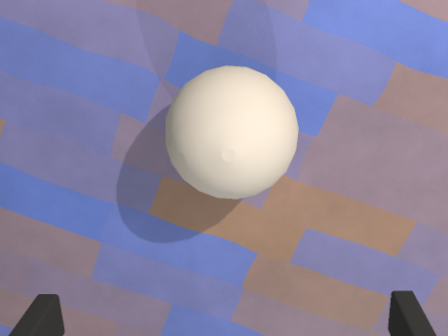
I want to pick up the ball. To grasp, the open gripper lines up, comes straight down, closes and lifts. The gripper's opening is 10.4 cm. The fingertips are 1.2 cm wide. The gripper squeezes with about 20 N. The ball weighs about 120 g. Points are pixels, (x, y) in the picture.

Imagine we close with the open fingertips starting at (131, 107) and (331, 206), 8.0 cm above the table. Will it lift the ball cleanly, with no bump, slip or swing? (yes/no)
no
